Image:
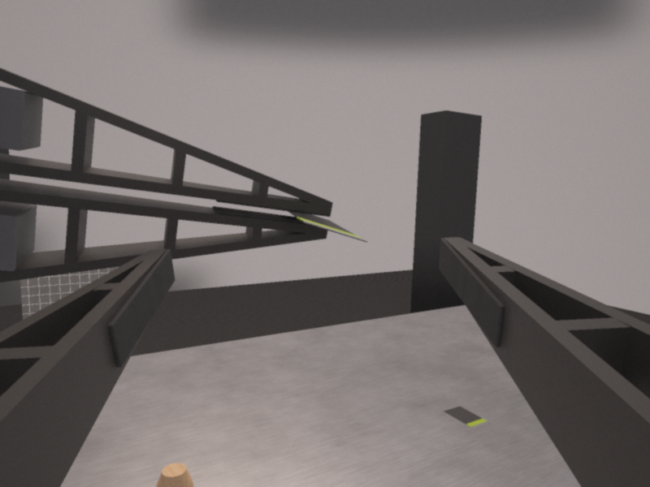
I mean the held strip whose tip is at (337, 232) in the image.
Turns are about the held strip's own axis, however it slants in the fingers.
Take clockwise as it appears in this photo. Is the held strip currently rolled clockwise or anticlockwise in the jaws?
Clockwise

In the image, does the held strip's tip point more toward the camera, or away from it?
Toward

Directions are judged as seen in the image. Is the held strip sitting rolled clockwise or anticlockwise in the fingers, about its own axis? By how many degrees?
9.6° clockwise

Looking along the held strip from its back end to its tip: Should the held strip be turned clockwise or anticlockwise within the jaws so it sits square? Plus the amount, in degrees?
9.6° clockwise

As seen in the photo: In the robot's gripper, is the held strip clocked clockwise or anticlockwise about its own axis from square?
Clockwise
